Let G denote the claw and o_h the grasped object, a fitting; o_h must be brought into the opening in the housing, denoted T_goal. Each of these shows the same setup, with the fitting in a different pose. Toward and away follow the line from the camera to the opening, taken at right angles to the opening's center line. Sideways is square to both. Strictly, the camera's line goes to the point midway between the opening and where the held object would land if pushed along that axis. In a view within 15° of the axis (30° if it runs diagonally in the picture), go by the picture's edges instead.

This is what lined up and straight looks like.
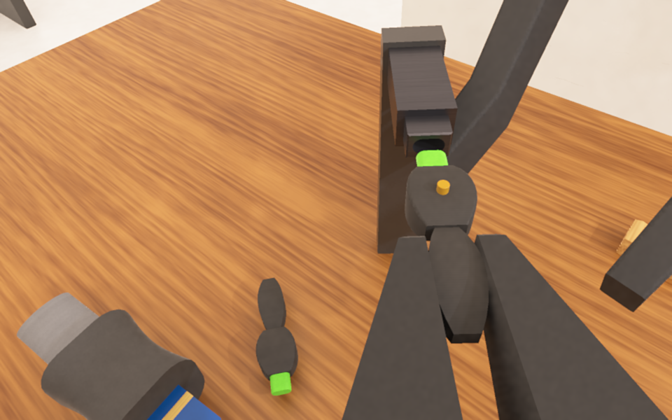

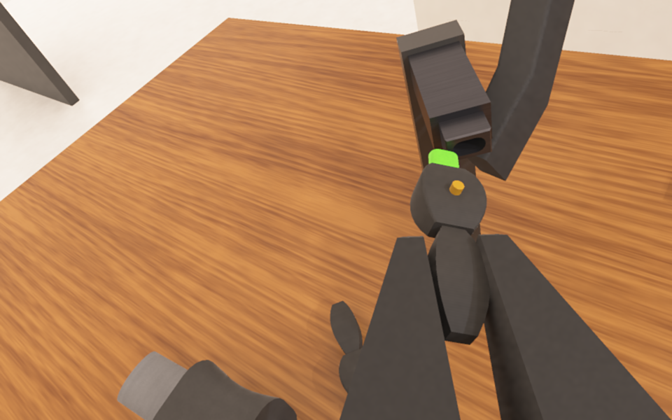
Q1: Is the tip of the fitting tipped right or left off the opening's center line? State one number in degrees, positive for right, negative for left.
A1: 9
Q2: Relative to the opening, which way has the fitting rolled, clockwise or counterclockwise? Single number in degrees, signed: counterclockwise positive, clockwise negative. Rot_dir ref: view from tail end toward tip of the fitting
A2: -26
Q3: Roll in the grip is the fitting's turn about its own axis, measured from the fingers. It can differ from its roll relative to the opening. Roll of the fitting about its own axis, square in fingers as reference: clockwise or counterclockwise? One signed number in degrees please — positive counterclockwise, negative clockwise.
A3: -14
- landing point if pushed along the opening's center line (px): [442, 153]

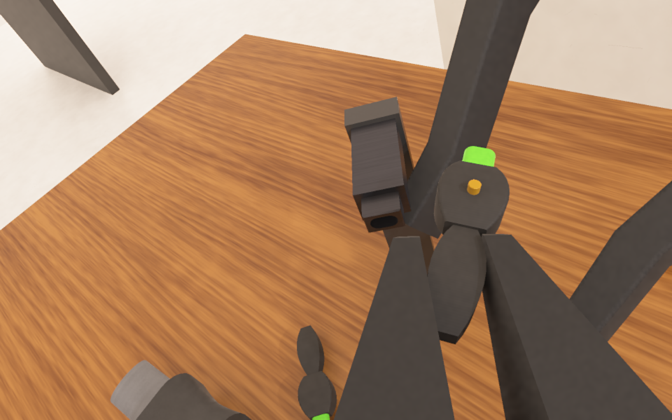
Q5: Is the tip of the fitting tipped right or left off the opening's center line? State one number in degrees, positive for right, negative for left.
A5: 19
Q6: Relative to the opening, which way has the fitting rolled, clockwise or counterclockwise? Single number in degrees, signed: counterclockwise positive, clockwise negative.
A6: -14
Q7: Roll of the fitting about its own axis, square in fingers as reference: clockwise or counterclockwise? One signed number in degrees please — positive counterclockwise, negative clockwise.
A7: 1
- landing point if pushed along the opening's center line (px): [478, 148]

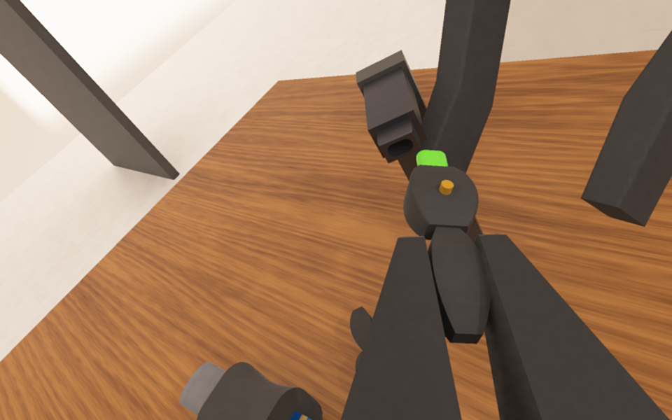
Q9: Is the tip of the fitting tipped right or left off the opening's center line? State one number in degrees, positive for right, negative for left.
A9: 3
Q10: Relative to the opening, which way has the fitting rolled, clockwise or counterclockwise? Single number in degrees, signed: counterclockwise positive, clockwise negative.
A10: -32
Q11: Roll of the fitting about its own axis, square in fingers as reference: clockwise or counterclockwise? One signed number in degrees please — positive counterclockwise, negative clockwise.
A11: -8
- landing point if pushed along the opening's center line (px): [418, 111]

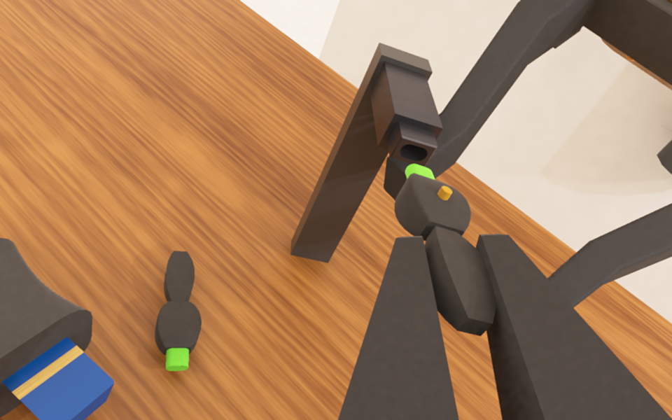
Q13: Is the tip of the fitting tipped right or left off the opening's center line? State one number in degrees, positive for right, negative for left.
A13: -4
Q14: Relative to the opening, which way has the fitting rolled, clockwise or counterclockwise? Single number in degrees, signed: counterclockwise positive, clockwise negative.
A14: -3
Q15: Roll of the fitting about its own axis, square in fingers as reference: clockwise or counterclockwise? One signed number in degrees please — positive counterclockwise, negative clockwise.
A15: -26
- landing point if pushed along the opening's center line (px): [411, 142]

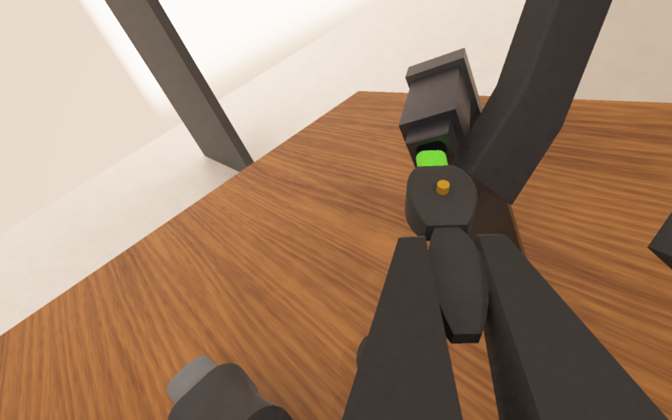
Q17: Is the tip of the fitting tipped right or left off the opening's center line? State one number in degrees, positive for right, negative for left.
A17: -13
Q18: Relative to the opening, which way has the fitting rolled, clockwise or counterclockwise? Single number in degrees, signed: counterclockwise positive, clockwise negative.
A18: -23
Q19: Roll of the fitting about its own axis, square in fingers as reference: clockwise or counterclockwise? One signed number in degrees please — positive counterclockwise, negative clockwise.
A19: 0
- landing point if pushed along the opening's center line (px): [431, 151]

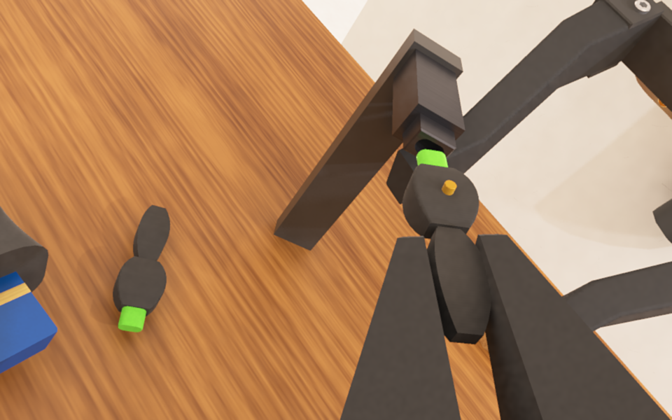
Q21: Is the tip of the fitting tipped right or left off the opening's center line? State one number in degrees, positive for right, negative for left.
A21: -5
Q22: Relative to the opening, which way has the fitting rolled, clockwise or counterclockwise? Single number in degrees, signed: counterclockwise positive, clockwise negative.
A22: 18
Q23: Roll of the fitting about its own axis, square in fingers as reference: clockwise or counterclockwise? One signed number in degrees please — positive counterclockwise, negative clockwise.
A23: -14
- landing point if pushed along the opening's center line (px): [429, 144]

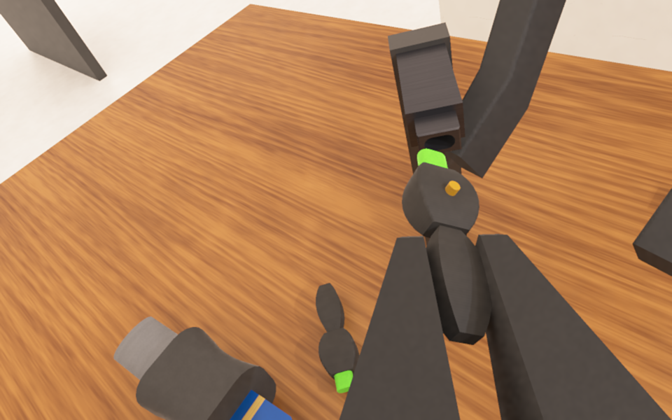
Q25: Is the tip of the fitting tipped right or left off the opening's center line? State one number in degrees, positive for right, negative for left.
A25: 0
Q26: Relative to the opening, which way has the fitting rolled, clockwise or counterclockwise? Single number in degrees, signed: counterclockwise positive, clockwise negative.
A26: -34
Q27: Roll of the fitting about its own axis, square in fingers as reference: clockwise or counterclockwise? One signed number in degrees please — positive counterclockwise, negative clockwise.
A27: -22
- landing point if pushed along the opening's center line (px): [426, 133]
